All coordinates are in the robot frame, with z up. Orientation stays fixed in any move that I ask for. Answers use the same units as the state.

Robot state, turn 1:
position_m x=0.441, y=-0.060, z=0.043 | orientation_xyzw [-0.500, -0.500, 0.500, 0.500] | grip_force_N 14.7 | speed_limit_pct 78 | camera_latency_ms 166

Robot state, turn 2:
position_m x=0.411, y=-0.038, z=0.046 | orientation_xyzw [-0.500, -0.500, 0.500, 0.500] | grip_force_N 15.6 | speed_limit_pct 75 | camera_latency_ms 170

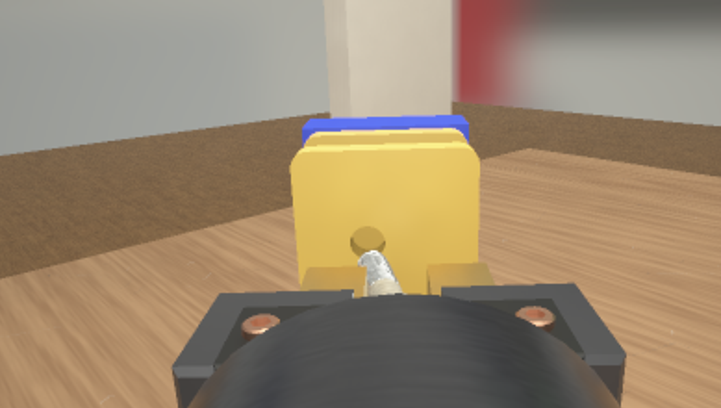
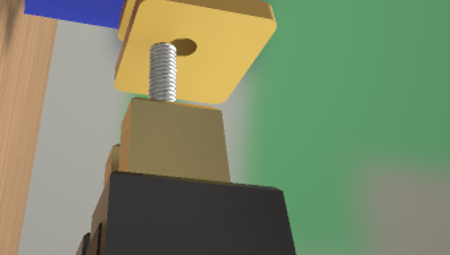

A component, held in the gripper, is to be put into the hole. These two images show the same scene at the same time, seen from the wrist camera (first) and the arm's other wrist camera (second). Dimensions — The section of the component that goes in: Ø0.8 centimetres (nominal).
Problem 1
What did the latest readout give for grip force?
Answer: 15.6 N

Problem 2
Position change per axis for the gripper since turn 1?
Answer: x=-0.030, y=0.022, z=0.003
